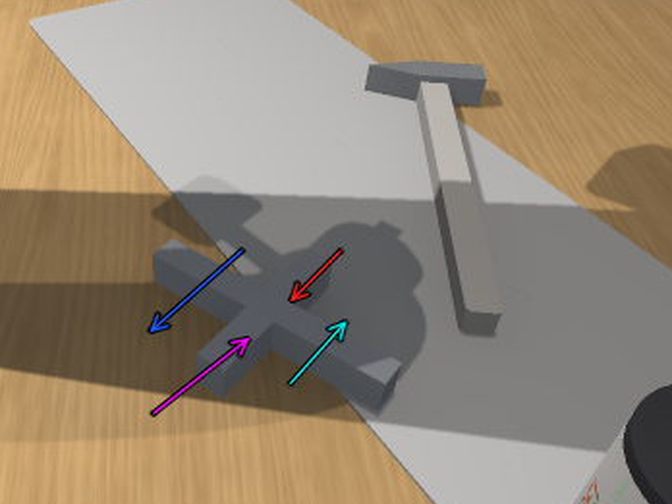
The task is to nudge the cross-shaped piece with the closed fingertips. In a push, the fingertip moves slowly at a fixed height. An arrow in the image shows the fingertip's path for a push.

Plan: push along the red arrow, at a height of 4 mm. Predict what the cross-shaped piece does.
It slides along with almost no turn.
